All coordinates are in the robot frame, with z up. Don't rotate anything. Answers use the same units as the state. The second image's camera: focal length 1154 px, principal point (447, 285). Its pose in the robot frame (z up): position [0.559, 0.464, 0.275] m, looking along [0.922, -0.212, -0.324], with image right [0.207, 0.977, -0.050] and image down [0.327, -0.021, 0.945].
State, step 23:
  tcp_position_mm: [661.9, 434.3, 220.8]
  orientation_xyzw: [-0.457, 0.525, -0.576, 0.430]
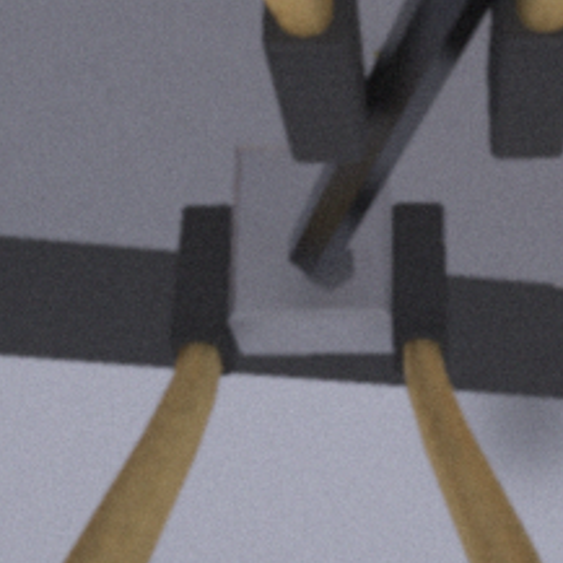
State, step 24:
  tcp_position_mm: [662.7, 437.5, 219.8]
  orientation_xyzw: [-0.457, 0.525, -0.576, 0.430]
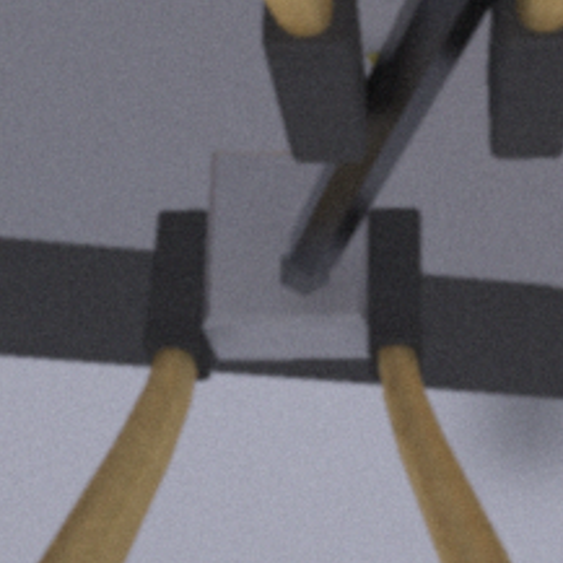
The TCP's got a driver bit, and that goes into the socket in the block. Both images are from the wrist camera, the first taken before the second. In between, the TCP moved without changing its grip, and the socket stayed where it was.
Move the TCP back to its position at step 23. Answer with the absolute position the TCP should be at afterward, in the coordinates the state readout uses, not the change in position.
[661.9, 434.3, 220.8]
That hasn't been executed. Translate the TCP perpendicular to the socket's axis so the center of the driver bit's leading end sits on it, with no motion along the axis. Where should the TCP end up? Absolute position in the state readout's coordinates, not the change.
[662.4, 436.3, 220.2]
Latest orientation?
[-0.457, 0.525, -0.576, 0.430]
